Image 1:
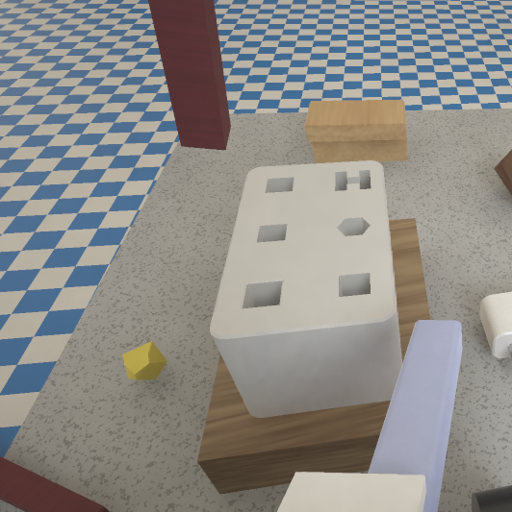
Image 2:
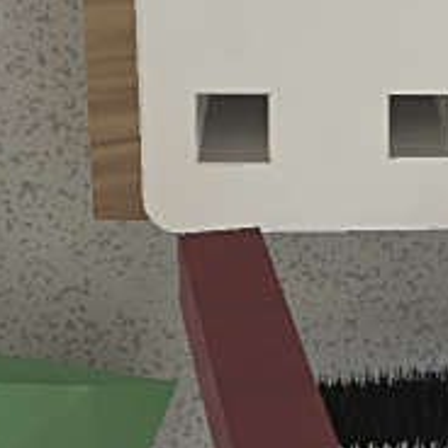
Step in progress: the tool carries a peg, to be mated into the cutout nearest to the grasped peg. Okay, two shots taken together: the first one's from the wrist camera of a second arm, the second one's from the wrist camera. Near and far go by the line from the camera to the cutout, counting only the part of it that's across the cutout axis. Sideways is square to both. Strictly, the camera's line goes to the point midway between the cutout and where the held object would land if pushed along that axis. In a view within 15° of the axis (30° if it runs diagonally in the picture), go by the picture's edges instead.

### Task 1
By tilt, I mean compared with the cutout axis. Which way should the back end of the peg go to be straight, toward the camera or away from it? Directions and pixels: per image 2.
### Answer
Toward the camera, by 6°.

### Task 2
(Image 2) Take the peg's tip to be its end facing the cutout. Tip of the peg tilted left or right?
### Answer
Left

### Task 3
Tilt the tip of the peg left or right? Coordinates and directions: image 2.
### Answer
Right

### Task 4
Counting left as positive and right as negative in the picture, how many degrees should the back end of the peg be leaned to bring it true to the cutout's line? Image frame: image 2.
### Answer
11°
